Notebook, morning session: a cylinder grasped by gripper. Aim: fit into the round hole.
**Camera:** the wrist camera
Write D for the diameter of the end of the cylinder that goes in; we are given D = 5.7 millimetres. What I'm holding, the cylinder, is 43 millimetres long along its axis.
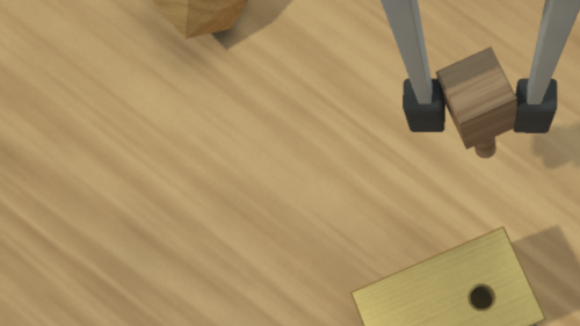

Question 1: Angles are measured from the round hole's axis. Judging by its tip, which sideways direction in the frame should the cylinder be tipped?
Left
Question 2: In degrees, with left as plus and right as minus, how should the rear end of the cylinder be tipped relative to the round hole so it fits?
-4°
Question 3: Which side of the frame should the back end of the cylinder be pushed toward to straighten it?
Right
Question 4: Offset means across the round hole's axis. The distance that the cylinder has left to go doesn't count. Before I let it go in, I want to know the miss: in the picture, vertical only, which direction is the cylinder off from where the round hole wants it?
Up
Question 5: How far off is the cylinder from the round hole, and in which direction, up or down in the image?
39 mm up
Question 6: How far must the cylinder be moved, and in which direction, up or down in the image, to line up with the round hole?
39 mm down
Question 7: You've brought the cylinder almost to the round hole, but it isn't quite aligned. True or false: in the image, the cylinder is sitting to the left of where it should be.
False
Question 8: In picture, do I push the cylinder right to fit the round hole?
No
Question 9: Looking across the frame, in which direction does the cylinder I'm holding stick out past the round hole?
To the right.
